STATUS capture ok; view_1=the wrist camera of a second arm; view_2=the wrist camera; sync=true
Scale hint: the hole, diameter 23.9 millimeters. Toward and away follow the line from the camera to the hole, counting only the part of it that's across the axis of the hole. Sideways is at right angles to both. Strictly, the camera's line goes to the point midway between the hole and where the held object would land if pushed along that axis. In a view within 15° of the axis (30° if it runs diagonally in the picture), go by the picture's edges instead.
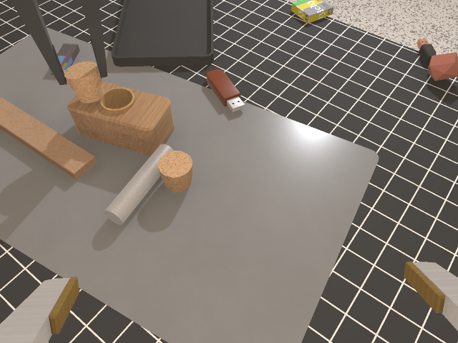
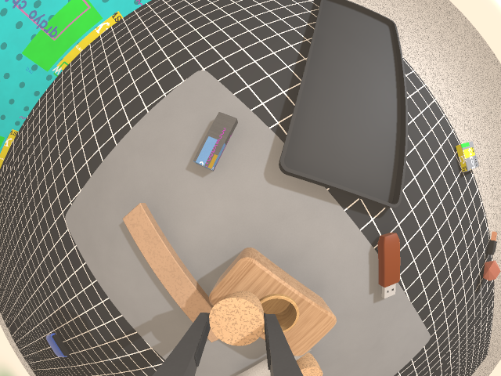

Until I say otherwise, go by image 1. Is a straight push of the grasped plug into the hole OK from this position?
Not yet. Tilt the grasped plug's tail end 4° to the right and 9° toward the viewer, pivoting on its leading end. Shift the grasped plug 17.6 mm to the right and 8.4 mm toward the viewer. Then push it straight in.
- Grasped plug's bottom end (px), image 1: [91, 95]
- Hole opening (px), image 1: [117, 98]
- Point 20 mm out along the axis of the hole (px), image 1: [111, 78]
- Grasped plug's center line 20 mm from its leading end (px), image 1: [82, 73]
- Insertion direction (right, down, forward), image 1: [0.00, 0.61, 0.79]
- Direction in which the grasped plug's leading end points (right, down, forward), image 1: [0.12, 0.70, 0.71]
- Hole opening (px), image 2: [275, 316]
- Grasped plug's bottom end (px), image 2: [243, 307]
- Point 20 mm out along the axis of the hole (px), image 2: [278, 335]
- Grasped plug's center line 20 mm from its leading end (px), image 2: [237, 320]
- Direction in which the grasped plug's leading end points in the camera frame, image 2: [0.11, 0.24, 0.96]
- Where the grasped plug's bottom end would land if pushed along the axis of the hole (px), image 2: [243, 305]
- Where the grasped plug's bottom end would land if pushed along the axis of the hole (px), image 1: [92, 97]
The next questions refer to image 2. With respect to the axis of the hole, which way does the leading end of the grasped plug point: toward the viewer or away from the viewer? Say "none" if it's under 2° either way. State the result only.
Away
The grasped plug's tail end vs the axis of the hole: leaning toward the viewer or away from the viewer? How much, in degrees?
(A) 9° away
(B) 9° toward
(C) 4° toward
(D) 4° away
B
